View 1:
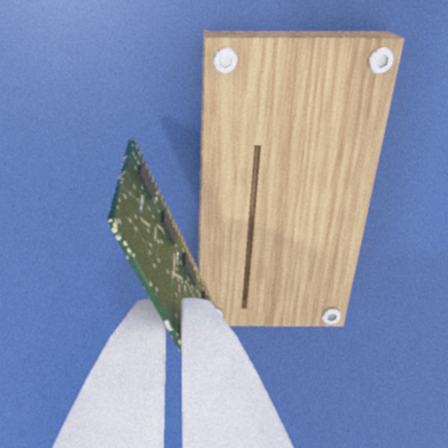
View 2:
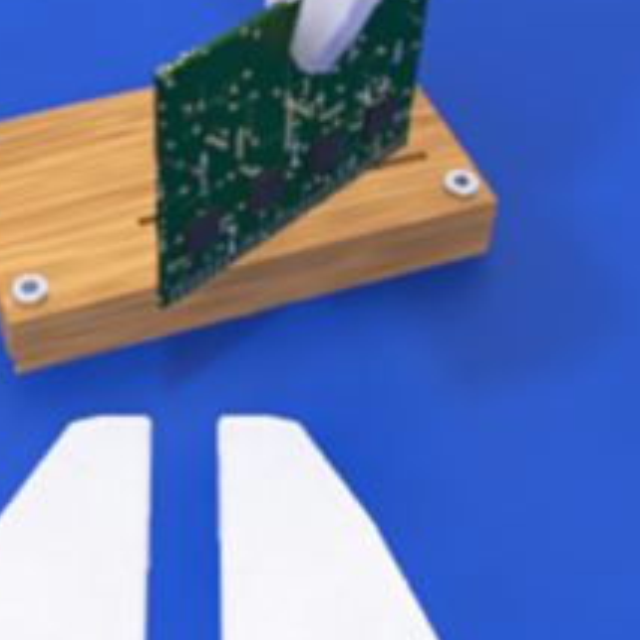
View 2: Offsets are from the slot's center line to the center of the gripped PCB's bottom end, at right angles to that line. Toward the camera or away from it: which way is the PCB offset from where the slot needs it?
Toward
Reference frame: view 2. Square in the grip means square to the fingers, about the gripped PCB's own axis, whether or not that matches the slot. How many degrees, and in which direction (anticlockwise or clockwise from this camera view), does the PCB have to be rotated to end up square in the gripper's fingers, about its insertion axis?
24°, clockwise
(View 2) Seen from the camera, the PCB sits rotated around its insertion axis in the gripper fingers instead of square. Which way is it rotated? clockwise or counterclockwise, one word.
counterclockwise
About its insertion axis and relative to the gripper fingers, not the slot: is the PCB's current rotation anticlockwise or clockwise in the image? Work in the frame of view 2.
anticlockwise
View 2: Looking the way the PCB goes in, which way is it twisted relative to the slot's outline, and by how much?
Counterclockwise, 24°
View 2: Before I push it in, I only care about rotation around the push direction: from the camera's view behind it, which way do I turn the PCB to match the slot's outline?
Clockwise
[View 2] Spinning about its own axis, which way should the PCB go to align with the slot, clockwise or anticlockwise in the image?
It should go clockwise.
